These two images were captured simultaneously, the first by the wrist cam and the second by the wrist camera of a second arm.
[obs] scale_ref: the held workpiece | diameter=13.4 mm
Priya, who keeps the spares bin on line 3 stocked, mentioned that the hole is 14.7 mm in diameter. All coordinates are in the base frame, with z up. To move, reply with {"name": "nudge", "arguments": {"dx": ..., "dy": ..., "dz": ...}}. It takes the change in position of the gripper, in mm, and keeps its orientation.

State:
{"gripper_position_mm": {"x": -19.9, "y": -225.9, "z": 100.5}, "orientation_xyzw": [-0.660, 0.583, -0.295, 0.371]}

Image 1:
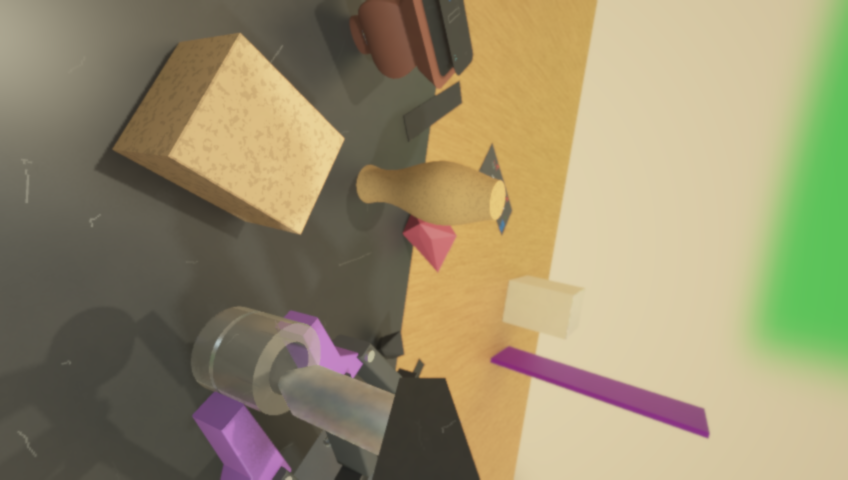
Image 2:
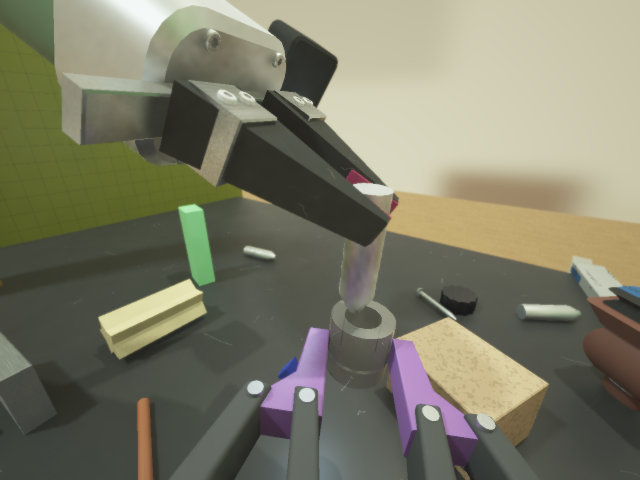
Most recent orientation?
[-0.660, 0.583, -0.295, 0.371]
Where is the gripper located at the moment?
{"x": -19.9, "y": -225.9, "z": 100.5}
